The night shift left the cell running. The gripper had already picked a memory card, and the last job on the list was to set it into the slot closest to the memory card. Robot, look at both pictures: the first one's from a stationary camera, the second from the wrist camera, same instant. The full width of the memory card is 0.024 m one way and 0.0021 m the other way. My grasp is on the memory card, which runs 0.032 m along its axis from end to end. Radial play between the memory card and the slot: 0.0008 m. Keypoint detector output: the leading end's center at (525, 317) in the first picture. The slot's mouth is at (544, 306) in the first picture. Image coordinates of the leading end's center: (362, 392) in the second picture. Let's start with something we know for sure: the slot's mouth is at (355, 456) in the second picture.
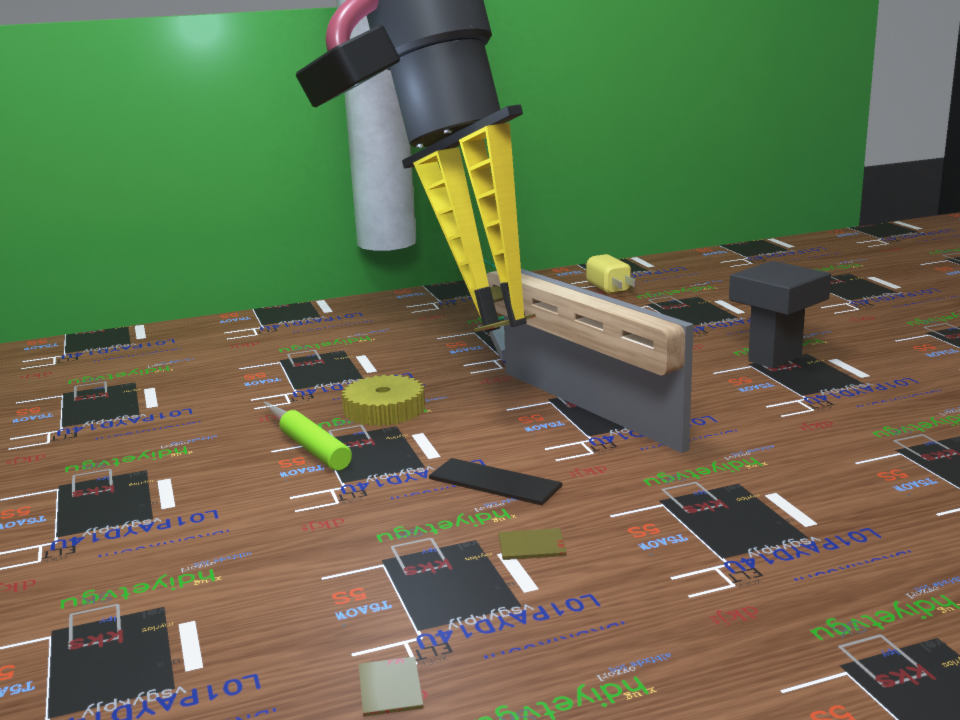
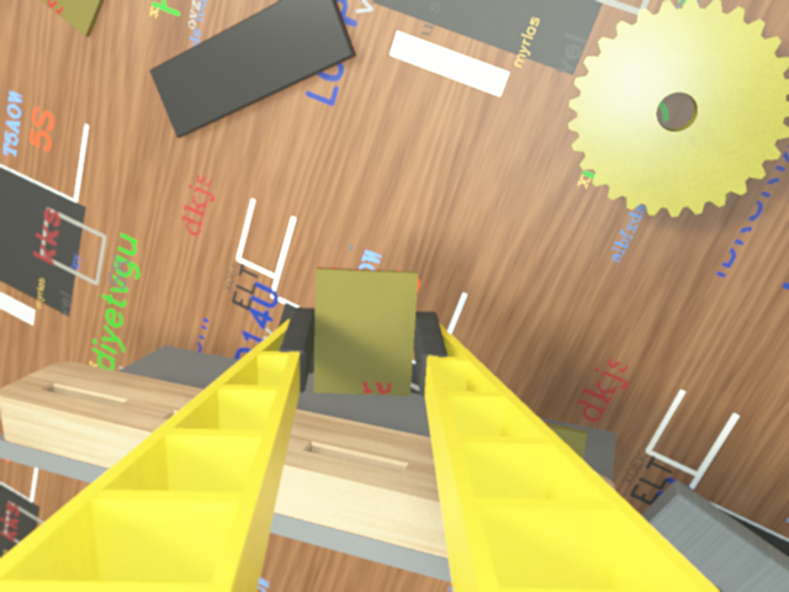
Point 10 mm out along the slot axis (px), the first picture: (532, 309)
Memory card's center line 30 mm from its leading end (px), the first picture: (486, 327)
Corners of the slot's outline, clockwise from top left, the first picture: (531, 298), (557, 307), (557, 313), (531, 304)
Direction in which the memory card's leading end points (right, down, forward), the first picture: [0.81, -0.24, 0.53]
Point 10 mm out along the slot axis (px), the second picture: (356, 421)
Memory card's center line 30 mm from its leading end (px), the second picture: (366, 278)
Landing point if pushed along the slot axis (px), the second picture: (360, 449)
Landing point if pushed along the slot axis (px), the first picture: (544, 312)
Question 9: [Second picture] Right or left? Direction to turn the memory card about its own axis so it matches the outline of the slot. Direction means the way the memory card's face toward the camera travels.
Left
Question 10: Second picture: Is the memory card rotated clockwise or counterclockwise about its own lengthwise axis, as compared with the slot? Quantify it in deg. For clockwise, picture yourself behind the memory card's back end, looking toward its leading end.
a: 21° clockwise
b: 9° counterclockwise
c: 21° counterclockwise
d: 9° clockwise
c
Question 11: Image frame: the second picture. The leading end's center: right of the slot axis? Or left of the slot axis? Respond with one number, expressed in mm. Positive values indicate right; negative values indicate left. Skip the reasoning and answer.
1.3
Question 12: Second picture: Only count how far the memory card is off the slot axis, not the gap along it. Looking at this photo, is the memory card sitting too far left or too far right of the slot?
It's sitting too far right.
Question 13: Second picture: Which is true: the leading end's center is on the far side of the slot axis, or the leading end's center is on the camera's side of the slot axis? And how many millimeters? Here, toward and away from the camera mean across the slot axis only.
Far side, 3.8 mm
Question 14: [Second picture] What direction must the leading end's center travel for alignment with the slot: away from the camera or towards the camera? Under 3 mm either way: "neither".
Towards
